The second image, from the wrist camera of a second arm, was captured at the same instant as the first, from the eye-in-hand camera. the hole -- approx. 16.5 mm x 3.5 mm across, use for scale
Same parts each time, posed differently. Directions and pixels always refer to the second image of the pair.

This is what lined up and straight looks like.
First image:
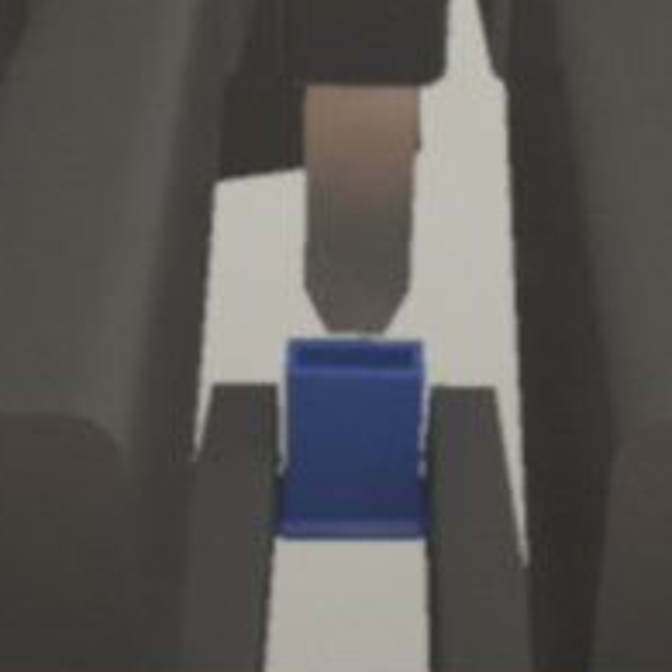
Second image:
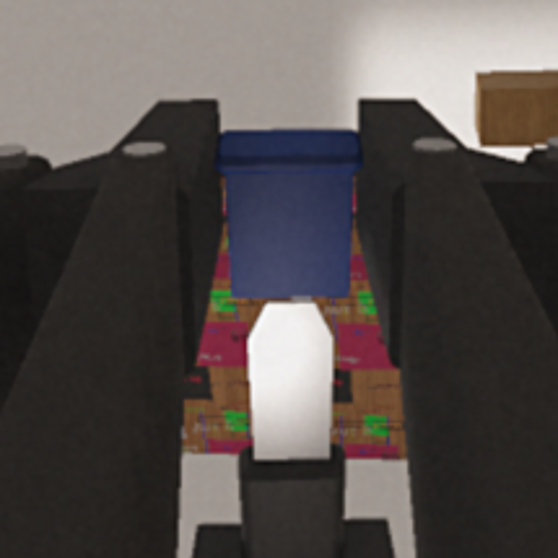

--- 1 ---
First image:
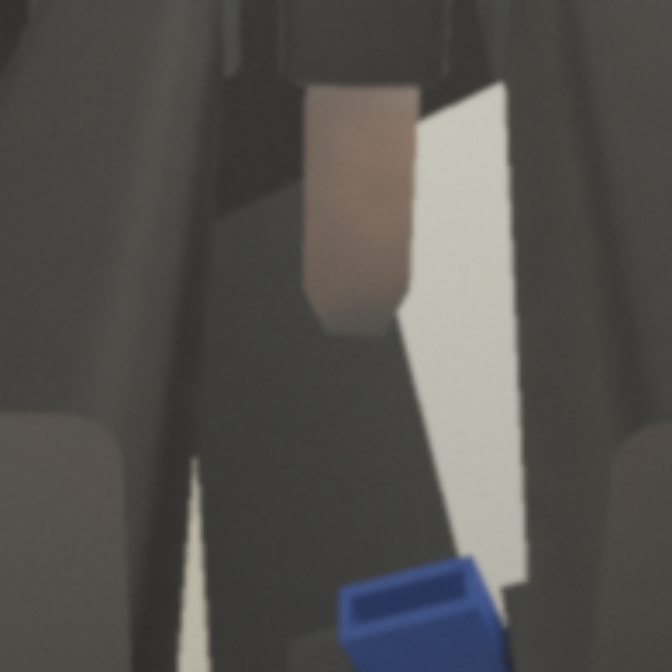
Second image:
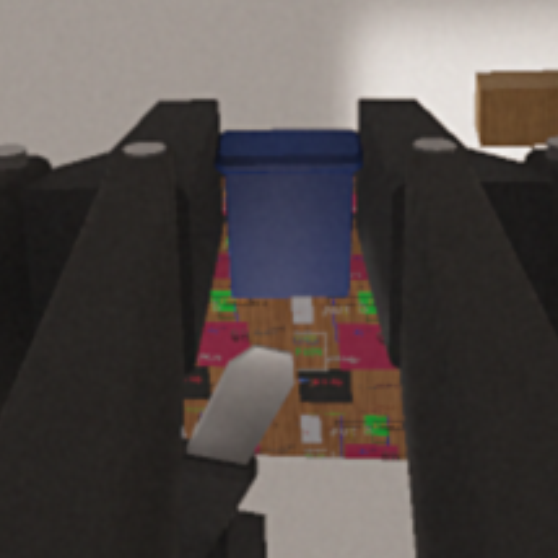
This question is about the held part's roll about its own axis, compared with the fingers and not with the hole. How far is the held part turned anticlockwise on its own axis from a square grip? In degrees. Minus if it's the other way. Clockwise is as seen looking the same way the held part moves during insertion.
0
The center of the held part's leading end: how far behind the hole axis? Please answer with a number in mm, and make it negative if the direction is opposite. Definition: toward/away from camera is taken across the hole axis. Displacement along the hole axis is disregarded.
15.0

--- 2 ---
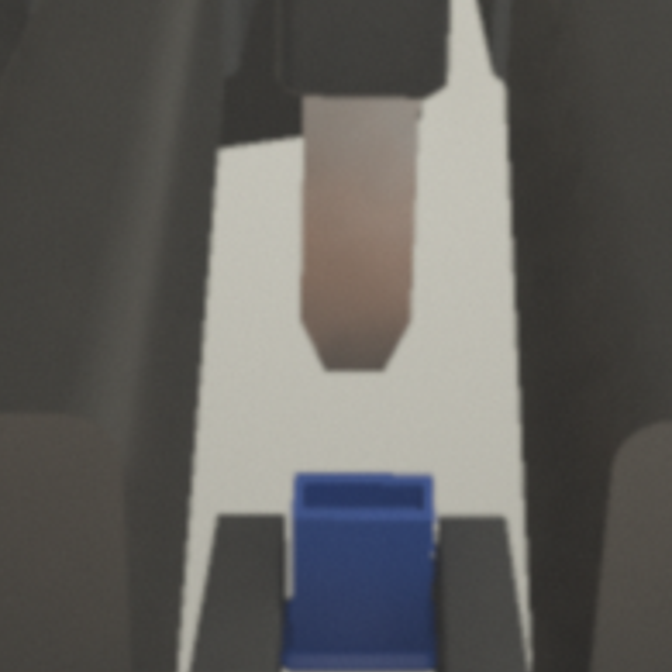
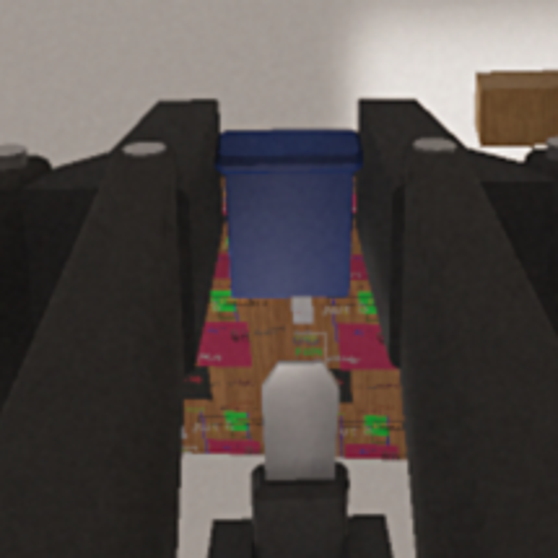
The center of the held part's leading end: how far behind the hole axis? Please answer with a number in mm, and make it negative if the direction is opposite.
1.6
